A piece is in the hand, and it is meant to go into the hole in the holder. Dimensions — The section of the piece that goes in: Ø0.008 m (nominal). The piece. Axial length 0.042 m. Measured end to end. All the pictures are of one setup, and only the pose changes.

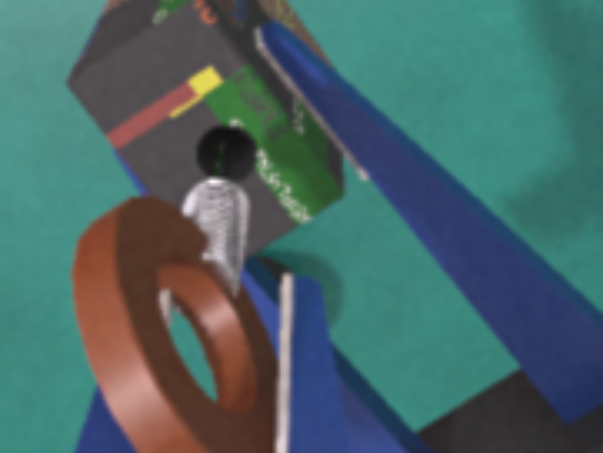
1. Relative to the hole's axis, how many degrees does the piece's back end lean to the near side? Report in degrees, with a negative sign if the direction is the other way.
0
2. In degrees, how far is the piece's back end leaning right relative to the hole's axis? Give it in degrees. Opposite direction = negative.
-2
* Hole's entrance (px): [227, 154]

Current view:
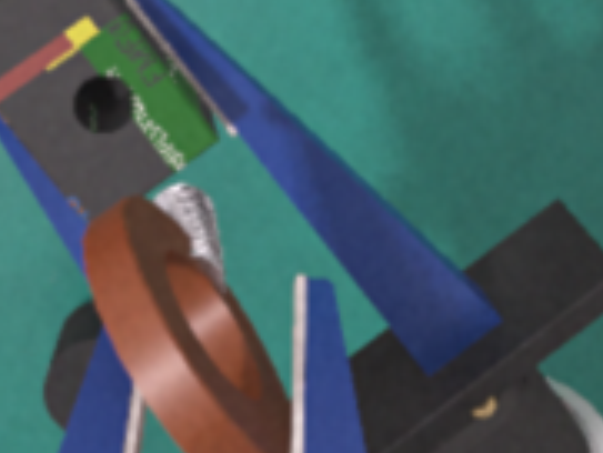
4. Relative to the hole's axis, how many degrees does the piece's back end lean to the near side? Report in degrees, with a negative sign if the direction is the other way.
-2
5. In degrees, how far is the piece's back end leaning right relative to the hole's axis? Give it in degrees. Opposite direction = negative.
-1
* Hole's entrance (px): [104, 104]

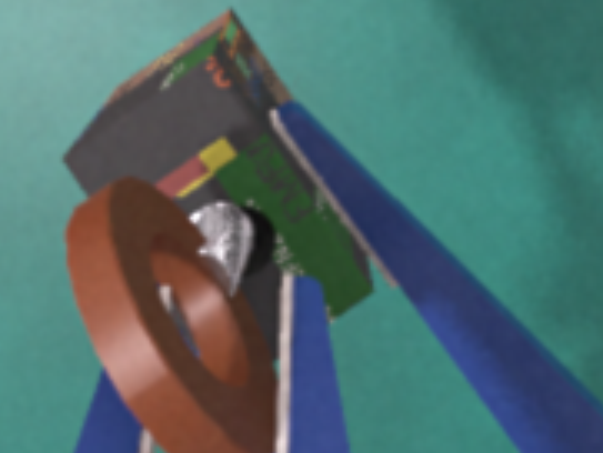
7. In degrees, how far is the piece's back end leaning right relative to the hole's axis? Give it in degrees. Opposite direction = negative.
-5
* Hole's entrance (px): [241, 241]
